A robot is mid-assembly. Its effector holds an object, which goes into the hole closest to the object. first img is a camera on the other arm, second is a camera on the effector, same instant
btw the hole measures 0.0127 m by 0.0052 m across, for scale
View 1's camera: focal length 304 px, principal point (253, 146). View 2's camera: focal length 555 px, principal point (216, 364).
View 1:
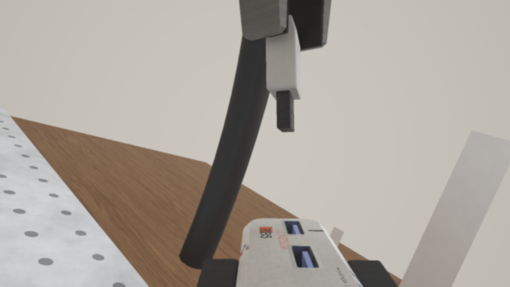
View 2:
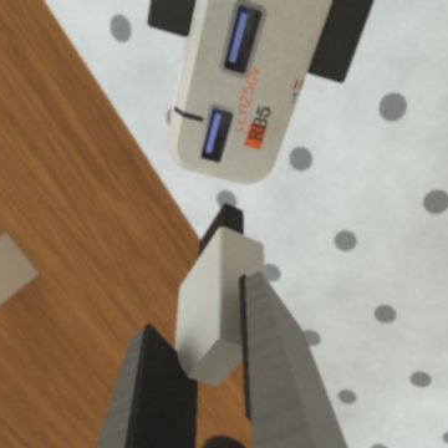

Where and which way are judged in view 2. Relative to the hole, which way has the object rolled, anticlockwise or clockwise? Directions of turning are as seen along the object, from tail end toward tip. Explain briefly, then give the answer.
Across its tip, its midline runs from (211, 222) to (230, 230)
Matched to the hole, that would run from (210, 224) to (230, 229)
So it's rolled about 13° clockwise
Final answer: clockwise
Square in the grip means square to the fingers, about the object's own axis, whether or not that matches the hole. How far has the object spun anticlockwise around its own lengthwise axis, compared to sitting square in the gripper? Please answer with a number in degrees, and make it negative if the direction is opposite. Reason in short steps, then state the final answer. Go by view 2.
Across its tip, its midline runs from (211, 222) to (230, 230)
Square in the fingers, that would run from (214, 219) to (226, 233)
So it's rolled about 30° anticlockwise
Final answer: 30
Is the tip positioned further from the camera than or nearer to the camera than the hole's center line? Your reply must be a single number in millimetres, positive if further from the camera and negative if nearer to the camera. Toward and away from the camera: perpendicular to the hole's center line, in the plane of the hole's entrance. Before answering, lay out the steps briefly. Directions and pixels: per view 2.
View 2: tip at (220, 226), hole at (216, 136)
View 1: tip at (286, 130), hole at (293, 227)
Let g be the gap along the axis, d the offset away from view 2's camera, and s the offset to the right in view 2
s ≈ 0.7 mm
In view 2 it looks 17.6 mm out along the axis: 0.39 g + 0.92 d - 0.01 s = 17.6
In view 1 it looks 31.0 mm out along the axis: 0.95 g + 0.3 d - 0.12 s = 31.0
Solving: g = 30.8 mm, d = 6.1 mm
Final answer: 6.1
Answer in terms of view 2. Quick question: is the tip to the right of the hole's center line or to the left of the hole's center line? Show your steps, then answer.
Tip at (220, 226), hole at (216, 136)
Gap along the axis ≈ 30.9 mm
Pushed straight in, it lands at (219, 160)
Its miss has a component of 2.8 px to the right
Scale that way ≈ 4.06 px/mm
Offset = 2.8 / 4.06 = 0.7 mm
Final answer: right
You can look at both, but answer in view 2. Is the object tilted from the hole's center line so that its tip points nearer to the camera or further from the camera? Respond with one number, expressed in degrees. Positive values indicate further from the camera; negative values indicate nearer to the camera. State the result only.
-8
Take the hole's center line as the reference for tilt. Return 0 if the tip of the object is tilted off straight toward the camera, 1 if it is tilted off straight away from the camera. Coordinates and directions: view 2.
0
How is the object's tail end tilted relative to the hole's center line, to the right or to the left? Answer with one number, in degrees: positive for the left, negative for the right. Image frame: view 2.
1
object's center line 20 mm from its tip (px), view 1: (284, 71)
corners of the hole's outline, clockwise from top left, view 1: (284, 221), (299, 221), (305, 234), (287, 234)
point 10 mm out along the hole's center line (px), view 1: (294, 196)
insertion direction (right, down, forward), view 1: [0.00, 1.00, 0.07]
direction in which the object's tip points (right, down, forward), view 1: [0.01, 1.00, -0.07]
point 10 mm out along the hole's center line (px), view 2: (216, 154)
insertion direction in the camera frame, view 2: [0.00, -0.71, 0.71]
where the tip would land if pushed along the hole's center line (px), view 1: (284, 221)
